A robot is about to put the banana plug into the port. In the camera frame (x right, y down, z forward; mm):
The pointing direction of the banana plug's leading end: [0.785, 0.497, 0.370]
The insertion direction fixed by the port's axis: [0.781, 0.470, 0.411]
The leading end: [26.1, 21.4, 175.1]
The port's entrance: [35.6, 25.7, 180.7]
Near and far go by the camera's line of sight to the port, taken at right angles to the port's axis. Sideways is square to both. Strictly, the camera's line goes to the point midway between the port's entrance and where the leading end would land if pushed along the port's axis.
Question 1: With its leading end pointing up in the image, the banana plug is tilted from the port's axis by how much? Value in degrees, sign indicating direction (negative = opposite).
-1.3
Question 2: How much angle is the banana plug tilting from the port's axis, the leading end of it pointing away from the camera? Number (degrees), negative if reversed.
-2.5
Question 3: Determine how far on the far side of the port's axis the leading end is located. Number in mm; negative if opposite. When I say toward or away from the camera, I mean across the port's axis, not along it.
-0.9
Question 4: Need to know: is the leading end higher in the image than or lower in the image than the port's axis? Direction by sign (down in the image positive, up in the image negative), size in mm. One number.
1.3
